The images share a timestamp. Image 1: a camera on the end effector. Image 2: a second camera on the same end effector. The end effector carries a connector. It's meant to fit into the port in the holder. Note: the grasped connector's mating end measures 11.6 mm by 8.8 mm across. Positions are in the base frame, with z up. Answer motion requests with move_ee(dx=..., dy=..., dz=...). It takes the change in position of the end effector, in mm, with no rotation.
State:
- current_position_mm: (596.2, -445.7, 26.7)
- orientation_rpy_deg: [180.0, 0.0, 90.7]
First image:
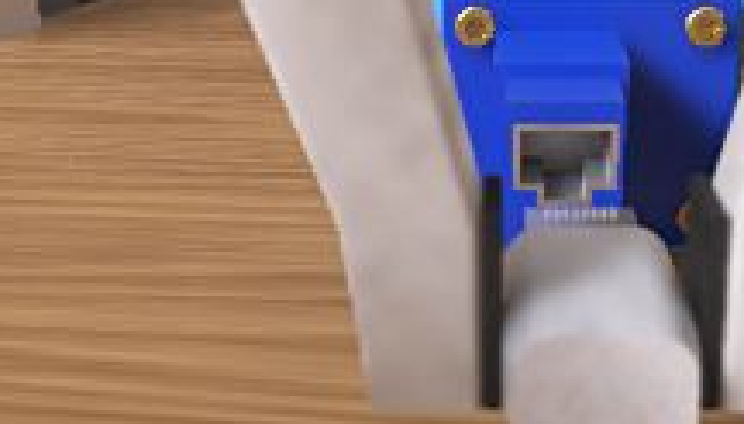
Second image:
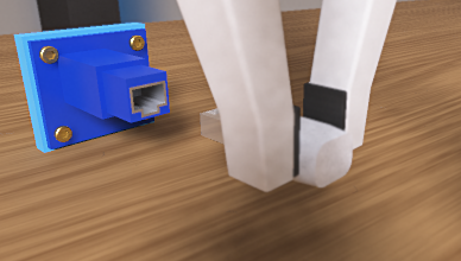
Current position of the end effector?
(596.2, -445.7, 26.7)

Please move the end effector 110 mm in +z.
move_ee(dx=0.0, dy=0.0, dz=110.0)
